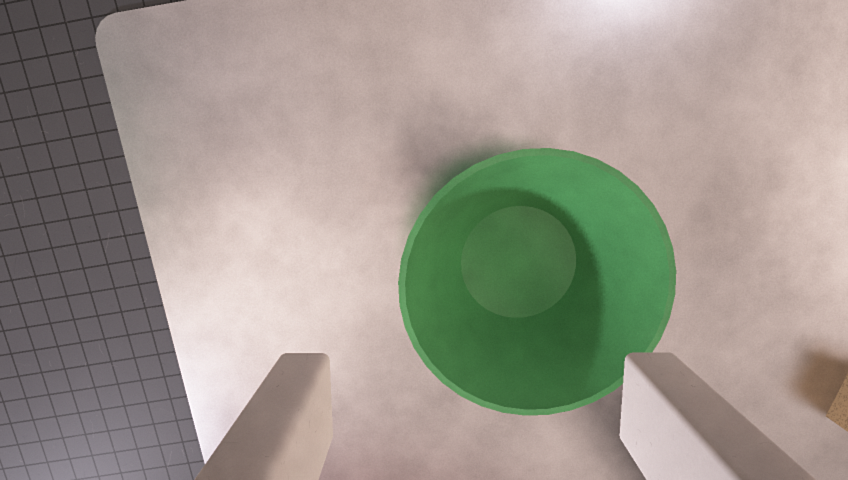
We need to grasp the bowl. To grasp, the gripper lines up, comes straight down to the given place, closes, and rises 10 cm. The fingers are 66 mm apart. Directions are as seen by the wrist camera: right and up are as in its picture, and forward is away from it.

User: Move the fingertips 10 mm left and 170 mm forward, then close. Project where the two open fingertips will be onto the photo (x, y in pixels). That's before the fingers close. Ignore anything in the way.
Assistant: [367, 304] and [486, 304]

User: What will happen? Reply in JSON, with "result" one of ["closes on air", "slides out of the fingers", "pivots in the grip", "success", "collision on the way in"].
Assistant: {"result": "pivots in the grip"}
